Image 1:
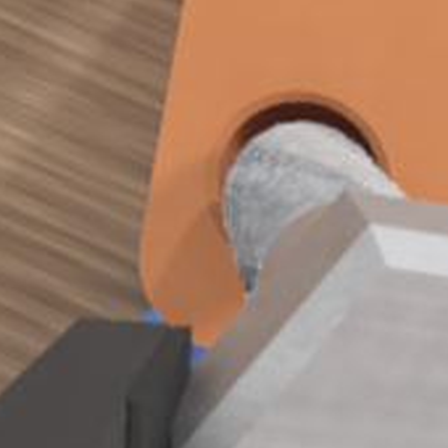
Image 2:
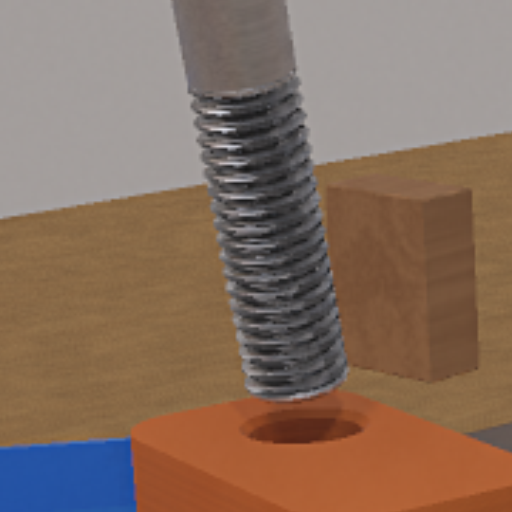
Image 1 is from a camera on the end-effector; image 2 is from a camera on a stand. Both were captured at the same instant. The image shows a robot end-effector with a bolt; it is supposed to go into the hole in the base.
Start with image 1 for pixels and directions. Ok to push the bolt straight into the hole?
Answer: Not yet. Swing the bolt's tail end 11° left and 4° down in the image, pivoting on its tip. Move the bolt 1.3 mm left. Then slide it straight in.
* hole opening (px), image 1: (297, 183)
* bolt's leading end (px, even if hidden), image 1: (299, 197)
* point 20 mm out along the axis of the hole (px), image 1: (279, 220)
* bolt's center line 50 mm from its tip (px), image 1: (344, 278)
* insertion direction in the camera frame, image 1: [0.02, -0.10, 0.99]
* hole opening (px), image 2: (305, 425)
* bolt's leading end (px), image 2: (297, 381)
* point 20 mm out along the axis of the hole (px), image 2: (298, 321)
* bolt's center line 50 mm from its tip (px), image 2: (251, 128)
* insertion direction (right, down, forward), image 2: [0.03, 0.95, 0.32]
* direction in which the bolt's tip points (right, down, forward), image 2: [0.11, 0.86, 0.49]
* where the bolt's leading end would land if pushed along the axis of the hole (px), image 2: (300, 426)
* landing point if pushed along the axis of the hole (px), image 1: (307, 182)
